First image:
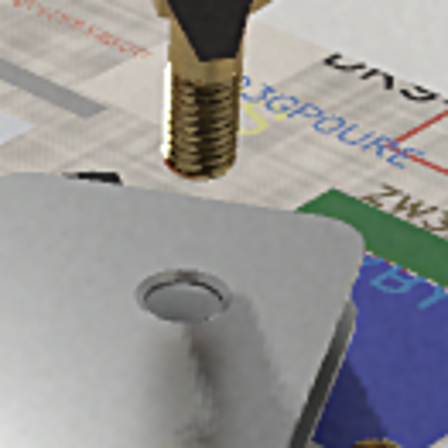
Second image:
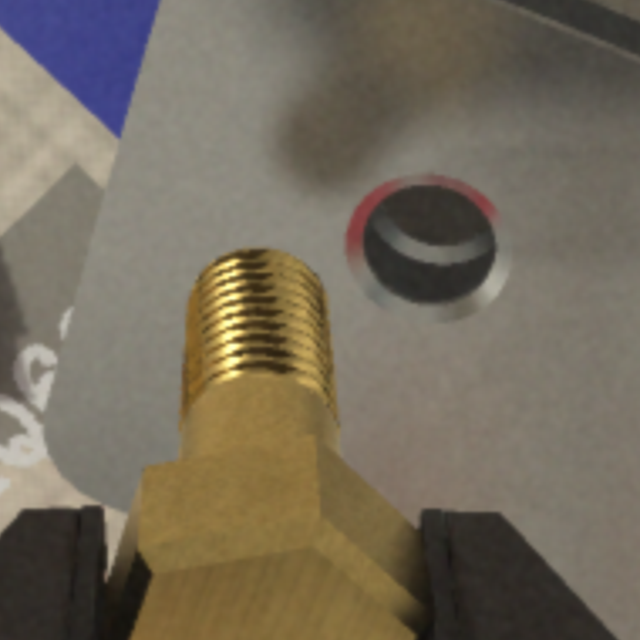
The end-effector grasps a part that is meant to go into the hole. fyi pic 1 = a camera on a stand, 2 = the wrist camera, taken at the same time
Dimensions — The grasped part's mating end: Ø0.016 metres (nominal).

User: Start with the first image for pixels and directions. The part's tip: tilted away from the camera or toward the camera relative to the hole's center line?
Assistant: away
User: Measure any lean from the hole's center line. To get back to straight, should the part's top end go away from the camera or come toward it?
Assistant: Away
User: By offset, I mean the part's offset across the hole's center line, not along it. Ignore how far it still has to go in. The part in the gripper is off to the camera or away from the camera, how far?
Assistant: Away from the camera, 17.3 mm.
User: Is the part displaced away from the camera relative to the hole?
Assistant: Yes
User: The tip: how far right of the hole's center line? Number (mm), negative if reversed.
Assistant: 1.5
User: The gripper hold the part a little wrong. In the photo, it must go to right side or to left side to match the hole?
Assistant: Left side
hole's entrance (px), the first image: (183, 295)
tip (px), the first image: (199, 158)
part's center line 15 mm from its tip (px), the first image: (202, 103)
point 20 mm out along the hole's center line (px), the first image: (188, 215)
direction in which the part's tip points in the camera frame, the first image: [0.09, 0.62, 0.78]
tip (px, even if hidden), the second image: (257, 305)
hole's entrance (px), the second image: (428, 250)
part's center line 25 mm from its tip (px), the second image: (259, 432)
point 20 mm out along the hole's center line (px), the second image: (412, 327)
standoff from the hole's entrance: 23.7 mm
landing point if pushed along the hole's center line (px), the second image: (292, 217)
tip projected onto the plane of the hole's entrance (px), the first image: (193, 253)
